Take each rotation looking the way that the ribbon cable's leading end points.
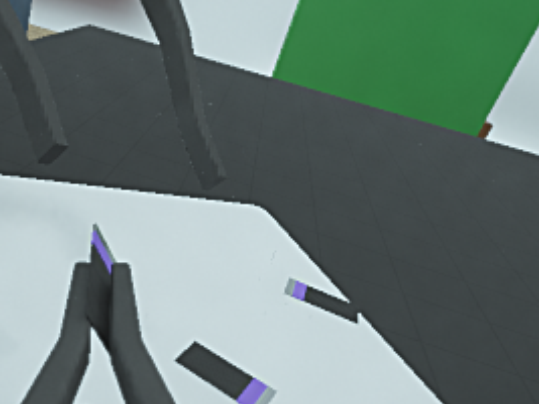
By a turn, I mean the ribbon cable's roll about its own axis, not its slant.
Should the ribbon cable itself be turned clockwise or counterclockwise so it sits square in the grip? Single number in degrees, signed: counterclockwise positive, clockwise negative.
-25.1

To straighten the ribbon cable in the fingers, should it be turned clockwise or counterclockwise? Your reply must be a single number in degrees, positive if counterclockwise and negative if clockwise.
-25.1
